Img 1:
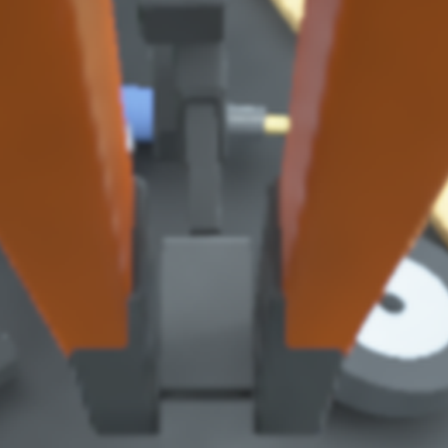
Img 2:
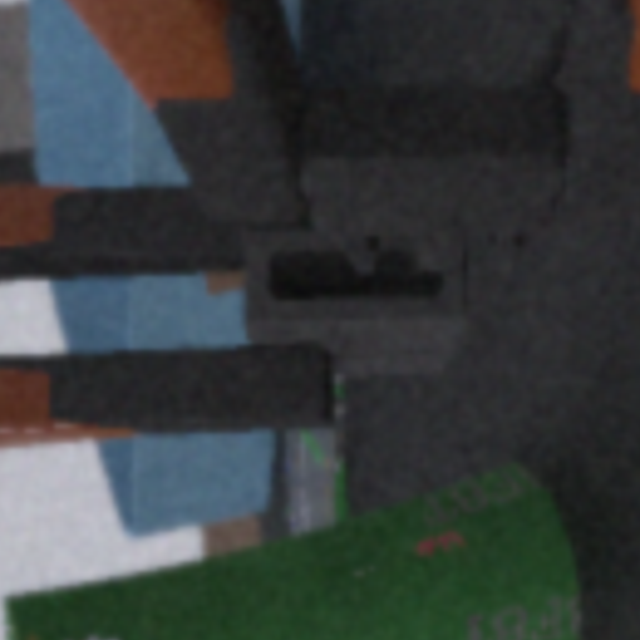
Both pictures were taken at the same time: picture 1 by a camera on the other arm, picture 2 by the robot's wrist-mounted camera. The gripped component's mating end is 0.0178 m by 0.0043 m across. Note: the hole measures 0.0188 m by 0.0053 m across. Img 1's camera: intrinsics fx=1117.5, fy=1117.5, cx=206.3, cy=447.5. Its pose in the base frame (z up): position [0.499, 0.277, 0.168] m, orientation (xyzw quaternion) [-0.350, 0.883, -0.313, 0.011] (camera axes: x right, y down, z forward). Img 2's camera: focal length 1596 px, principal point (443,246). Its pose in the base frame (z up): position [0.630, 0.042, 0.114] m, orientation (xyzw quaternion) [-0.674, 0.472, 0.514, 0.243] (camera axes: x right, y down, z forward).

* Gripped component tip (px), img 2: (434,252)
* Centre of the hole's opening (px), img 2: (356,274)
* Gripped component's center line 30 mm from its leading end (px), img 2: (432,163)
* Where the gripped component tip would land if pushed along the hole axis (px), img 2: (427,271)
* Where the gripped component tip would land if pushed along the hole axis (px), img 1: (205,312)
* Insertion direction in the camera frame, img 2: [-0.08, 0.23, 0.97]
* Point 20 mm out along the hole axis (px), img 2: (361,229)
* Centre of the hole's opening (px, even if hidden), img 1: (206,285)

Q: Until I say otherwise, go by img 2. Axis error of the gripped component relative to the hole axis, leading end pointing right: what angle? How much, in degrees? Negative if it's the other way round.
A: 4

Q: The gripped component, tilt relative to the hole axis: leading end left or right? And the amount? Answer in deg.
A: Right, 4°
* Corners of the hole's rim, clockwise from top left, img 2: (268,251), (442,248), (444,296), (268,300)
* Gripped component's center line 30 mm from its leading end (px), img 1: (199,73)
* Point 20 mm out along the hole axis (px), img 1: (206,157)
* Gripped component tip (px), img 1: (205,256)

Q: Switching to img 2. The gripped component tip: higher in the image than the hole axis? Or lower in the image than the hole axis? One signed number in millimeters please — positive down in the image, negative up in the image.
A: 0
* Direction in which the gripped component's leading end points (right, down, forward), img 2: [0.00, 0.26, 0.97]

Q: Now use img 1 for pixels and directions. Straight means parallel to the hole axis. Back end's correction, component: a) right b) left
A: a

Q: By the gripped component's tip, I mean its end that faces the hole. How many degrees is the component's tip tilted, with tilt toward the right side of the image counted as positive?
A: 2°
